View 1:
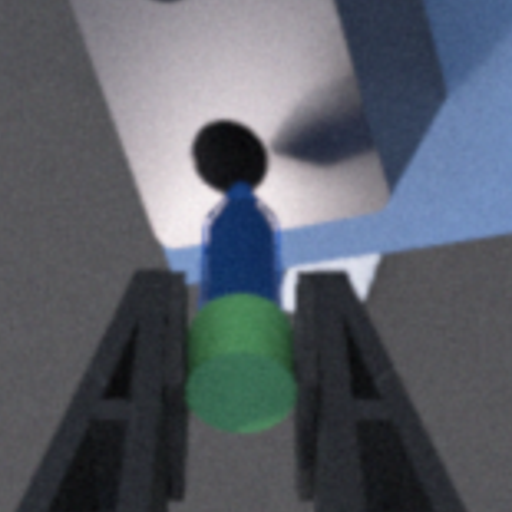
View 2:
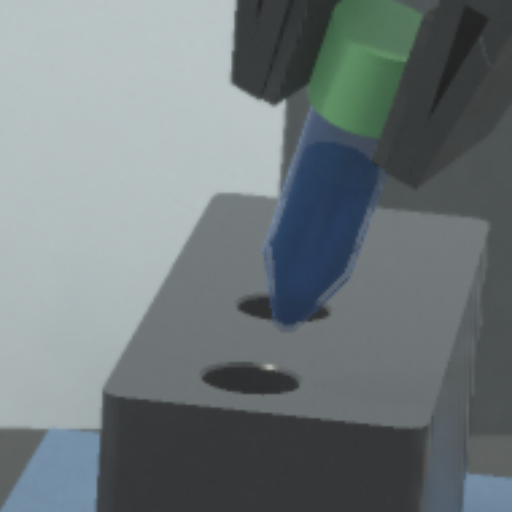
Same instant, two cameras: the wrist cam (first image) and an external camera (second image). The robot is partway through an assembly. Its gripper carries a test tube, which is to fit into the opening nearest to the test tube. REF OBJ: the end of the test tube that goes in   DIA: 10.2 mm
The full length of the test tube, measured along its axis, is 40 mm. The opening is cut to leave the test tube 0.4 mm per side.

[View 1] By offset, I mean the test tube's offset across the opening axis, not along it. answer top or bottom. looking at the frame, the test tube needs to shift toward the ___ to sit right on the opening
top

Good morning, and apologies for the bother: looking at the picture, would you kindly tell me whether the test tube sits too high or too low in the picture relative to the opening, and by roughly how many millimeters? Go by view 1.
Too low, by 1.2 mm

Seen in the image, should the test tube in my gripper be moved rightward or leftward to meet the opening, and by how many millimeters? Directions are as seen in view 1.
Leftward, 4.2 mm

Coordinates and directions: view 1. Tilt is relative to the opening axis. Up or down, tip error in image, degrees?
Up 10°

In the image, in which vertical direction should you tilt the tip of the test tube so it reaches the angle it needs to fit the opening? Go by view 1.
Down

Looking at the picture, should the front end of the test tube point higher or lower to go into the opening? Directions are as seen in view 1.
lower

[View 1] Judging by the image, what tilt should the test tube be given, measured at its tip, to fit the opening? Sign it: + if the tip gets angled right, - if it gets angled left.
18°

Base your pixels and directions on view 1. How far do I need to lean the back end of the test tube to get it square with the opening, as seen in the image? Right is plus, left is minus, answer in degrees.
-18°

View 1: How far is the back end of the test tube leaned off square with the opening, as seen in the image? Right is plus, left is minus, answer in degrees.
18°
